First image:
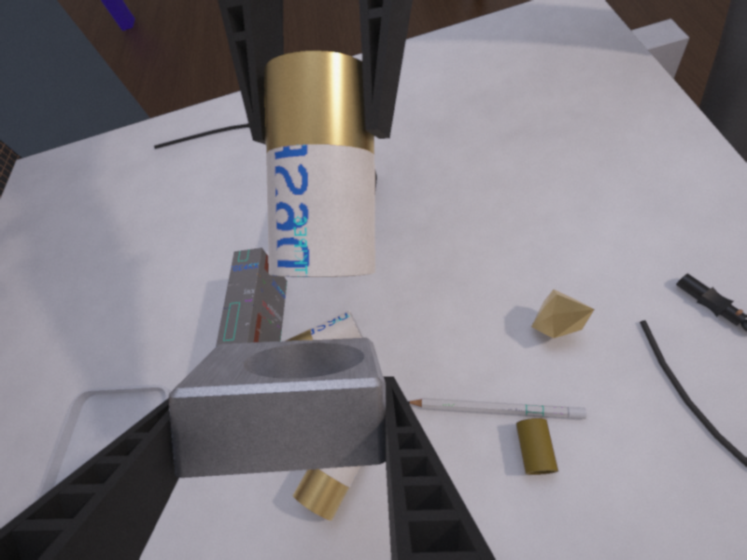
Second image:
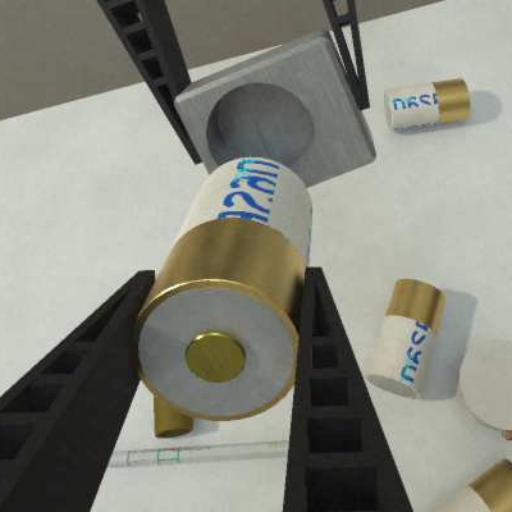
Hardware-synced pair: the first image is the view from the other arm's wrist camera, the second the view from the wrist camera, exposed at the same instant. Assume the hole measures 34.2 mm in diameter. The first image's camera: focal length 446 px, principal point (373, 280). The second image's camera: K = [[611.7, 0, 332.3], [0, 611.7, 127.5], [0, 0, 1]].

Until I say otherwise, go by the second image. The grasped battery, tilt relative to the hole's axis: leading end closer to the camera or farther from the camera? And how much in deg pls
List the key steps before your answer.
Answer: Leading end at (255, 210)
50 mm back along its center line: (226, 319)
If it were straight, that would be at (226, 308)
The difference has a component of 10.5 px farther from the camera
At about 4.22 px/mm, that's 10.5 / 4.22 = 2.5 mm
Its tail end leans asin(2.5 / 50) = 3° that way, so its leading end points closer to the camera
Answer: Closer, 3°

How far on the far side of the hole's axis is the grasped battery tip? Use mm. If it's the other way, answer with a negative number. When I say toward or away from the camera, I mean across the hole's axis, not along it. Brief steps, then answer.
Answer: The second image: leading end at (255, 210), hole at (260, 135)
The first image: leading end at (322, 273), hole at (305, 358)
Let g be the gap along the axis, d the offset away from the second image's camera, and s the offset to the right in the second image
s ≈ 5.2 mm
In the second image it looks 20.4 mm out along the axis: 0.31 g + 0.95 d - 0.04 s = 20.4
In the first image it looks 25.7 mm out along the axis: 0.96 g + 0.2 d + 0.21 s = 25.7
Solving: g = 22.7 mm, d = 14.3 mm
Answer: 14.3
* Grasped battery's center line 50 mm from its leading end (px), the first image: (320, 110)
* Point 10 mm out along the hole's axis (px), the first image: (303, 324)
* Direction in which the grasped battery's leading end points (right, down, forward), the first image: [0.01, 1.00, 0.08]
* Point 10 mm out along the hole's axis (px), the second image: (257, 145)
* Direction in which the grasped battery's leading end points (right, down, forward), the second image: [0.00, -0.33, 0.95]
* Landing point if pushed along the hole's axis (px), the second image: (263, 181)
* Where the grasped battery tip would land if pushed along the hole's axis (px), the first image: (325, 344)
